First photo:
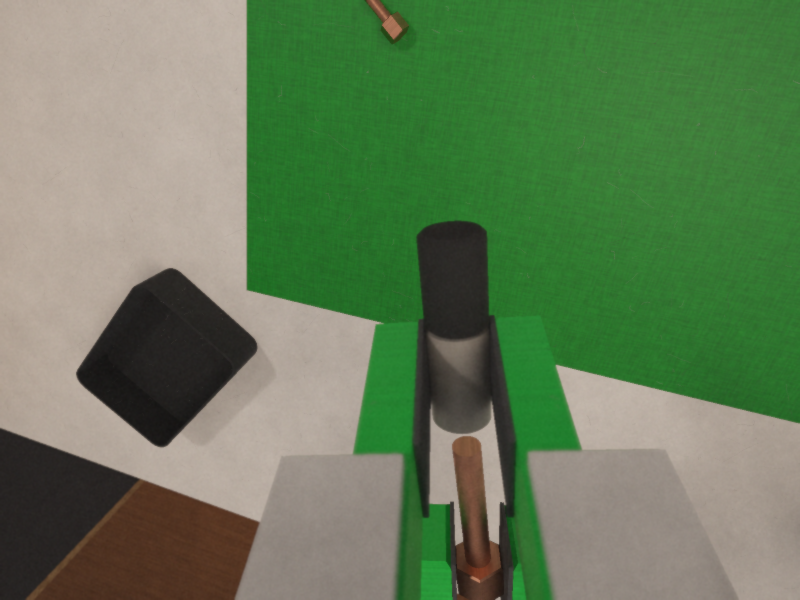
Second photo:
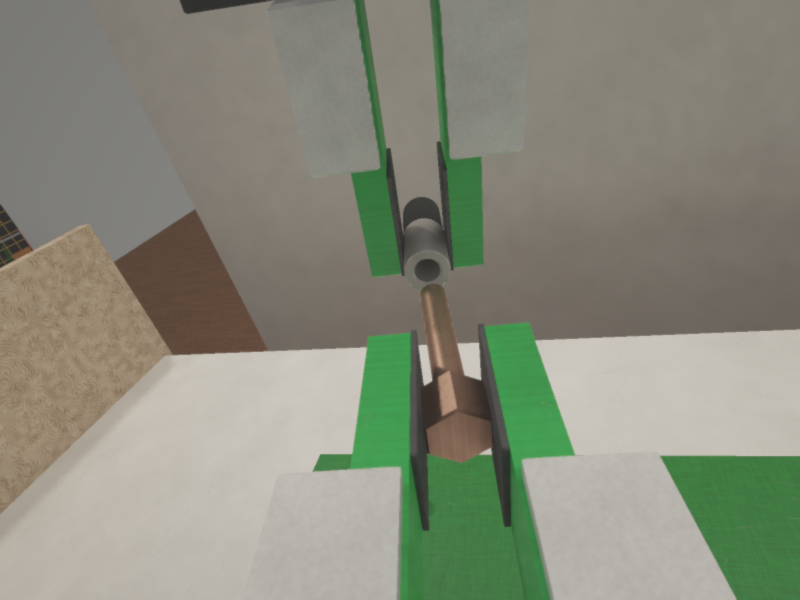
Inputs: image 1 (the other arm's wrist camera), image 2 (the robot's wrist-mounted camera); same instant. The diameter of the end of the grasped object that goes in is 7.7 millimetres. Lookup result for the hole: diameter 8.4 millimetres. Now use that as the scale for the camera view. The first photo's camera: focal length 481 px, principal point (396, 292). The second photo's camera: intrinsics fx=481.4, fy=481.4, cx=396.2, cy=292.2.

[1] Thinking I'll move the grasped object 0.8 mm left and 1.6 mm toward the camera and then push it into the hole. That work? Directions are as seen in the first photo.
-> No. Swing the grasped object's rear end 2° left, pivoting on its tip. Then make that move, and push it straight in.
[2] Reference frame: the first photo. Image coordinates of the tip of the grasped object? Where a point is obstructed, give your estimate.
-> (466, 445)
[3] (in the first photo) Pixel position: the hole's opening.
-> (461, 414)
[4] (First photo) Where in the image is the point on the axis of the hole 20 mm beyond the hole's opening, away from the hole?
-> (465, 474)
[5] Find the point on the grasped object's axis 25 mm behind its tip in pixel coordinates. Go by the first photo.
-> (473, 513)
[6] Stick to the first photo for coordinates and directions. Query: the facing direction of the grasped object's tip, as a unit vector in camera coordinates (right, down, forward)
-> [-0.14, -0.90, -0.41]
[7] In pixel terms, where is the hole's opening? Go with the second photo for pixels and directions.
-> (427, 271)
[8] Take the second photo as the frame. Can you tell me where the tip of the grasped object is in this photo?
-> (432, 294)
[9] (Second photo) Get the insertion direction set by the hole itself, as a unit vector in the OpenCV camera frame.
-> [0.00, -0.52, 0.85]
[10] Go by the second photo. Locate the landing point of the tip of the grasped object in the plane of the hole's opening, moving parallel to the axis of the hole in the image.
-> (430, 275)
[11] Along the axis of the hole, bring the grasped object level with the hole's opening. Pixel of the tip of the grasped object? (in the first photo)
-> (464, 410)
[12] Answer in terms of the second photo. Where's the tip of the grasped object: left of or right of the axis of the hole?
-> Right
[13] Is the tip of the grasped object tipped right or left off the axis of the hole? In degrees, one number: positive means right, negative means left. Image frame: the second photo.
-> -2
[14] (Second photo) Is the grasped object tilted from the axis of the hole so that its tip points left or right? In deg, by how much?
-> Left, 2°
